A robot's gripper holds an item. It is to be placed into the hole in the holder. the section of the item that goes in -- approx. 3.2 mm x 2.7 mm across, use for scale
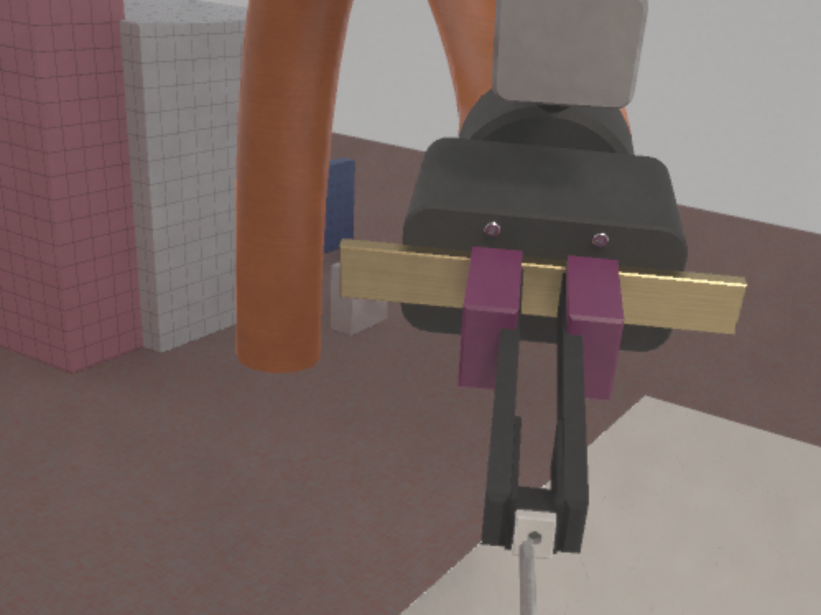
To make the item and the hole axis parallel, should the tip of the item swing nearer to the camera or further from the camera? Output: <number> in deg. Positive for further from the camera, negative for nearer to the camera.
0.0

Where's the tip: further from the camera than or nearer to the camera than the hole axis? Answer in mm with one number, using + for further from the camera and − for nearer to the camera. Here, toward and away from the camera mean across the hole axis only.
-0.3
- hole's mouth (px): (534, 538)
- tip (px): (526, 547)
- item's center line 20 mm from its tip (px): (527, 583)
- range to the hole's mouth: 22.1 cm
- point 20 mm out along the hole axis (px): (536, 573)
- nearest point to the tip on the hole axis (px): (534, 548)
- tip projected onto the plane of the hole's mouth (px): (526, 537)
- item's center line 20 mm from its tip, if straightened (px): (527, 583)
